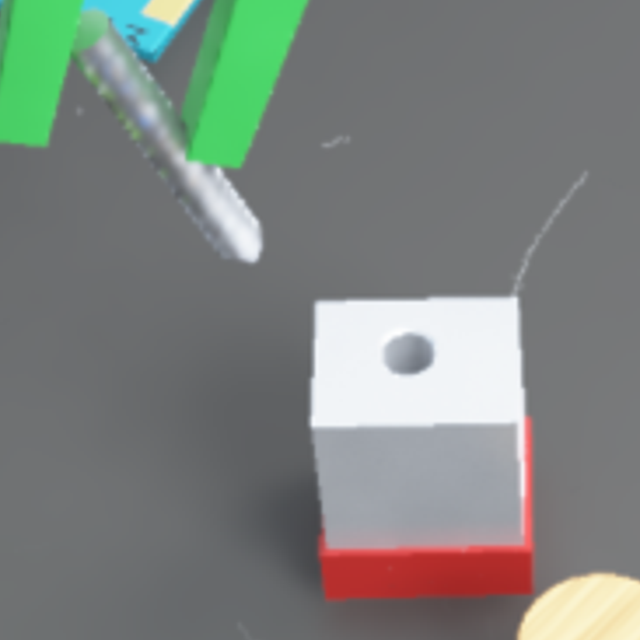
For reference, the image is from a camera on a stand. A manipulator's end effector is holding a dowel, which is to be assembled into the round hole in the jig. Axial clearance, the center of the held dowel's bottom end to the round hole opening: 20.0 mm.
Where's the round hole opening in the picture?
(407, 352)
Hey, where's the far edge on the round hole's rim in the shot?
(404, 330)
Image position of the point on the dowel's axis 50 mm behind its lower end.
(112, 68)
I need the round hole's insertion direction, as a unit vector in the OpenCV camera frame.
[-0.02, 0.64, 0.77]
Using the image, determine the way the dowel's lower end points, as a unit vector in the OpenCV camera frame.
[0.31, 0.57, 0.76]
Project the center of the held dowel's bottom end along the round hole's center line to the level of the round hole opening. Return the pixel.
(261, 332)
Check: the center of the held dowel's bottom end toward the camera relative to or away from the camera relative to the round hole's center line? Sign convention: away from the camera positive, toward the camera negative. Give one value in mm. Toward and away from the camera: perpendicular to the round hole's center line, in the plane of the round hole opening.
+8
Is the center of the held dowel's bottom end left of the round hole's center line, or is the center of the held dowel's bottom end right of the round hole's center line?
left
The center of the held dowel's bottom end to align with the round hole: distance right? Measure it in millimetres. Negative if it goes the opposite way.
+24
